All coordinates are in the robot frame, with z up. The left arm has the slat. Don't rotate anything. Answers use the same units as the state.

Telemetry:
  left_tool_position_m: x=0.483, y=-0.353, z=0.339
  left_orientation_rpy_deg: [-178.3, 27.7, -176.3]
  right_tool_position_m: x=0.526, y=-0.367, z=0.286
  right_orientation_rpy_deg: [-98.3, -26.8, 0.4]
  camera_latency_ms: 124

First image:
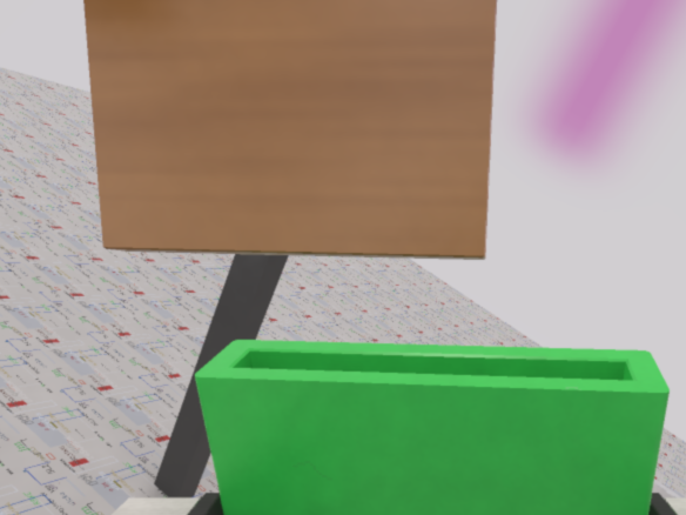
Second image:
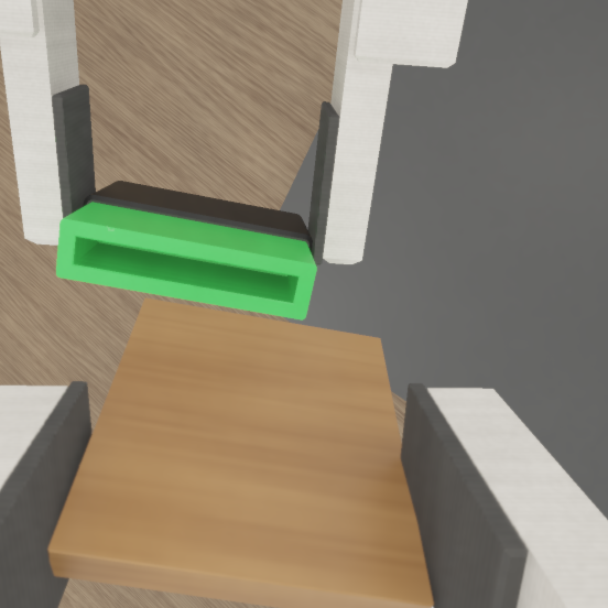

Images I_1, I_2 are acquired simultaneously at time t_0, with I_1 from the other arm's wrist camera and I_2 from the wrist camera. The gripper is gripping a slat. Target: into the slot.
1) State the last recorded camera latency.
124 ms
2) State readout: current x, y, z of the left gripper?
x=0.483, y=-0.353, z=0.339
